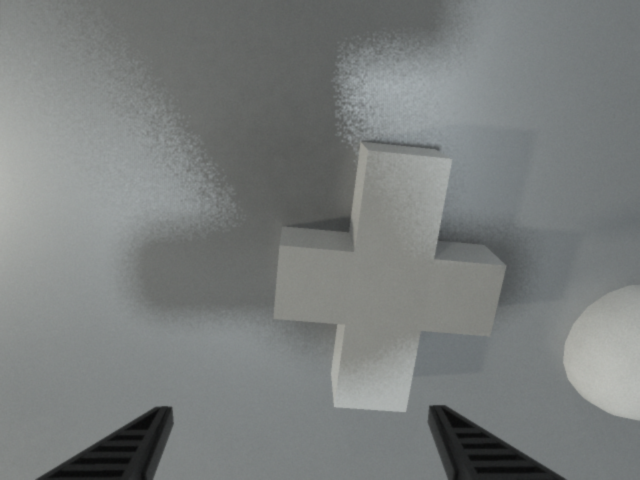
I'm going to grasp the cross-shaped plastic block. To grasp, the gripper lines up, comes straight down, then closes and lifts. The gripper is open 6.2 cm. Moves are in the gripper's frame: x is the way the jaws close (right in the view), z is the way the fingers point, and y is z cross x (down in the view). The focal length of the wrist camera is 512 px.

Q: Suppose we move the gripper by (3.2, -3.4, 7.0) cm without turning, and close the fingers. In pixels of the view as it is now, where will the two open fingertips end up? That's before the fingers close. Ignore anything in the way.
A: (304, 208) and (478, 209)

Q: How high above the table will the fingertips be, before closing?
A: 2.0 cm

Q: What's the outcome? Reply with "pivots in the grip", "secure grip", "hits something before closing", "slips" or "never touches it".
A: secure grip

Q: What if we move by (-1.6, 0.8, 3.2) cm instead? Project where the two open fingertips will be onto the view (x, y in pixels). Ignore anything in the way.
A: (148, 372) and (351, 371)

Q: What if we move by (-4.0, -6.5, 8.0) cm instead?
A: (98, 114) and (277, 116)
